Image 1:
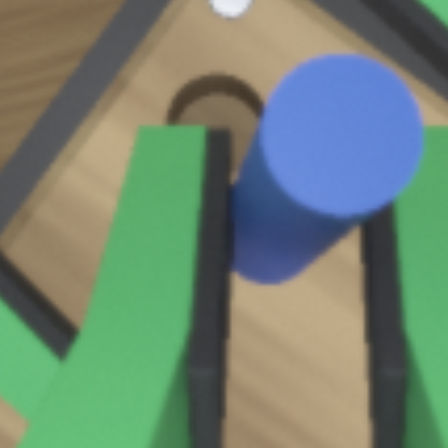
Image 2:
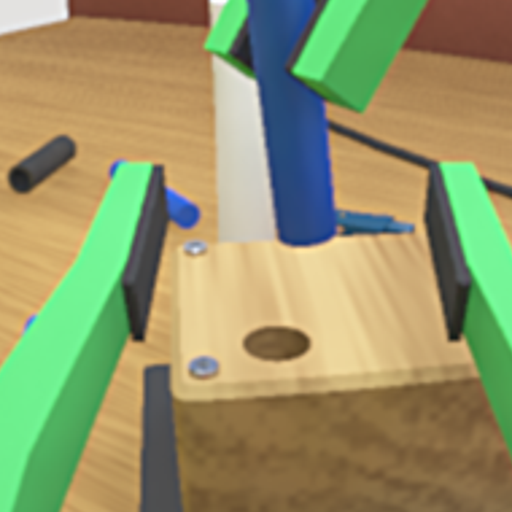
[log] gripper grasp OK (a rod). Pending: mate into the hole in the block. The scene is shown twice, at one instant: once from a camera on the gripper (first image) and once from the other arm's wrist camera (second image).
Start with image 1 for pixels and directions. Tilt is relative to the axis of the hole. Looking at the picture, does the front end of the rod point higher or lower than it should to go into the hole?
lower
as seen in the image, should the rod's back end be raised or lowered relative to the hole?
it should be lowered.
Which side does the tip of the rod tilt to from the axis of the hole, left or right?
Left
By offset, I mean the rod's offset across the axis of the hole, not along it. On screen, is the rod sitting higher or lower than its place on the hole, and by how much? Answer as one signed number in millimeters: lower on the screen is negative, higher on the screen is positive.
-12.7 mm
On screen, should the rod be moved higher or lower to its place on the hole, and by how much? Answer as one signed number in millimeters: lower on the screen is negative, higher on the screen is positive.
+12.7 mm
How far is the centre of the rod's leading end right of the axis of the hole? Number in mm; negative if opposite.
5.6
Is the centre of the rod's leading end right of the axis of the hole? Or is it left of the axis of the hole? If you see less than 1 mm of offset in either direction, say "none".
Right
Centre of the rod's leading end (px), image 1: (267, 234)
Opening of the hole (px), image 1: (217, 125)
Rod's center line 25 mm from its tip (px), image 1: (288, 207)
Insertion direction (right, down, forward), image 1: [-0.04, -0.01, 1.00]
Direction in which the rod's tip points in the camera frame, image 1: [-0.09, 0.10, 0.99]
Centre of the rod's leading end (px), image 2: (307, 233)
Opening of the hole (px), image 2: (277, 343)
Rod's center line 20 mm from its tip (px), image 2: (295, 129)
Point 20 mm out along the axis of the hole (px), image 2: (276, 238)
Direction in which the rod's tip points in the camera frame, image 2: [0.11, 0.90, 0.42]
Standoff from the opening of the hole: 15.2 mm
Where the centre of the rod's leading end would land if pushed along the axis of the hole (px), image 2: (306, 307)
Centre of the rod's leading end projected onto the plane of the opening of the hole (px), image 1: (264, 232)
